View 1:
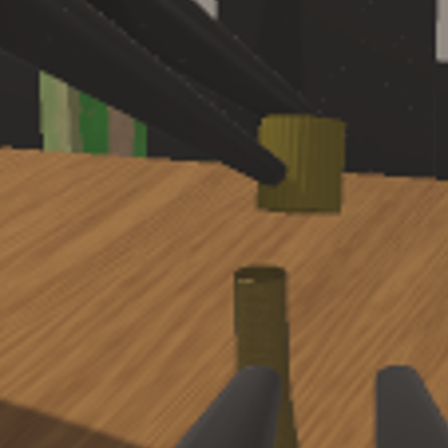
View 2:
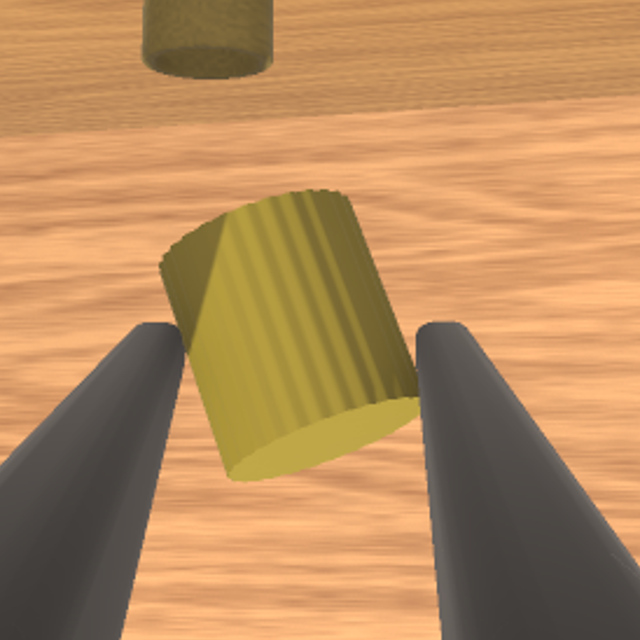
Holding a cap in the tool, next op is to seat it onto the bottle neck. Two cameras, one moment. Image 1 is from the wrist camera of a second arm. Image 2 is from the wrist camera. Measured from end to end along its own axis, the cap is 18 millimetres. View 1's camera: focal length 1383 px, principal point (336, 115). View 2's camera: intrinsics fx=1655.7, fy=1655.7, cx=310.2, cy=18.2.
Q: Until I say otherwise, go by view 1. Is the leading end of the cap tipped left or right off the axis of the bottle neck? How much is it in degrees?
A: left, 4°
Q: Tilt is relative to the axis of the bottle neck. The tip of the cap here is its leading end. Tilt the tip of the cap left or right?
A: Right
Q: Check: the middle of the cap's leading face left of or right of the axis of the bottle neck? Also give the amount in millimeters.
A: right, 8 mm
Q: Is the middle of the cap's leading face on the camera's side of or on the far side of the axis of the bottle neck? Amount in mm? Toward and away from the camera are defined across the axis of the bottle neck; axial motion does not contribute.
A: camera's side, 1 mm
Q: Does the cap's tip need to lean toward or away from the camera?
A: It needs to lean away from the camera.
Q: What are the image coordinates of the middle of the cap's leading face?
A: (298, 211)
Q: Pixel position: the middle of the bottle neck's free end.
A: (260, 273)
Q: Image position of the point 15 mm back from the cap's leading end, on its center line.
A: (302, 134)
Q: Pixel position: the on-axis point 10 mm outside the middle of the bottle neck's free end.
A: (259, 224)
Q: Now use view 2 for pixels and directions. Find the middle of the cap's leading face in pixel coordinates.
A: (255, 236)
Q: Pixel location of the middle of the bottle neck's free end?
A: (207, 63)
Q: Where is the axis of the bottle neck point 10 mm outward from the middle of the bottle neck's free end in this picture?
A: (205, 186)
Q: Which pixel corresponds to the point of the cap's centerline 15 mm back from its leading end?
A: (317, 409)
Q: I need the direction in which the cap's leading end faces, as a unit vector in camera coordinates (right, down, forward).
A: [-0.34, -0.85, 0.41]
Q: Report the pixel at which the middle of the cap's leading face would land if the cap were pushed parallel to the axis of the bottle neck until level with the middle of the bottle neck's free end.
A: (257, 84)
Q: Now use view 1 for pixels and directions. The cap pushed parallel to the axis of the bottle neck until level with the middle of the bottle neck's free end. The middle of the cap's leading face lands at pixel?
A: (299, 273)
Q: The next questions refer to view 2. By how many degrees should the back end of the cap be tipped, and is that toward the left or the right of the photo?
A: 19°, toward the left.
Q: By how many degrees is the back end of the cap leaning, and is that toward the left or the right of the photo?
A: 19°, toward the right.
